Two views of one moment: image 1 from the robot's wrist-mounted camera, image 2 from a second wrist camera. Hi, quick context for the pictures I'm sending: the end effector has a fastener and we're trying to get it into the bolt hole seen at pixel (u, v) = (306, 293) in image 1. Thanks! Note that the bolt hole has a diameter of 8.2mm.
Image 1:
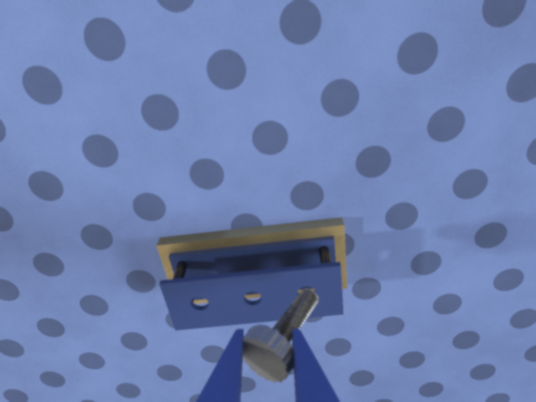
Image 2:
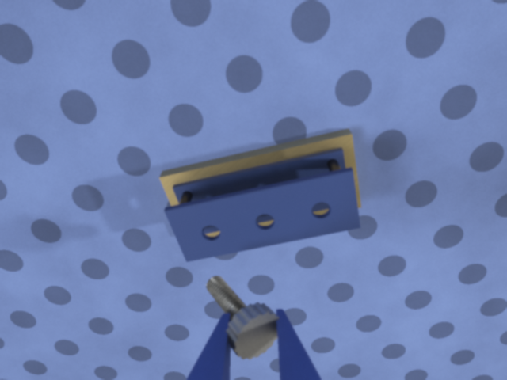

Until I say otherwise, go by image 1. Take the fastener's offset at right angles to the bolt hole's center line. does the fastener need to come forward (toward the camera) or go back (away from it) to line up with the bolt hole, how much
back, 13.8 mm
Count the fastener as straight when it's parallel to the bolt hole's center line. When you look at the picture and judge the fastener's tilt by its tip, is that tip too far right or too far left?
The tip is too far right.
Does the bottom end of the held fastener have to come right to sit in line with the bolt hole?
No
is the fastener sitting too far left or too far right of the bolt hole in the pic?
too far right
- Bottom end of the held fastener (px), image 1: [310, 296]
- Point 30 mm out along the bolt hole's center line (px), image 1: [313, 348]
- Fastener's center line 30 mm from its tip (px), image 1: [269, 350]
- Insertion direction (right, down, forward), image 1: [0.00, -0.50, 0.87]
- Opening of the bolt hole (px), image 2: [210, 233]
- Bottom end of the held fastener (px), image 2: [214, 283]
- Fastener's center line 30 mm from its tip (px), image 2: [251, 328]
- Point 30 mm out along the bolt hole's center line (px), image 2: [203, 281]
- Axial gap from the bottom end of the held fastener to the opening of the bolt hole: 16.6 mm
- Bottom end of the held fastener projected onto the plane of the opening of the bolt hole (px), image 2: [217, 257]
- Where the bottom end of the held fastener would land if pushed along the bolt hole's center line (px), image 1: [306, 268]
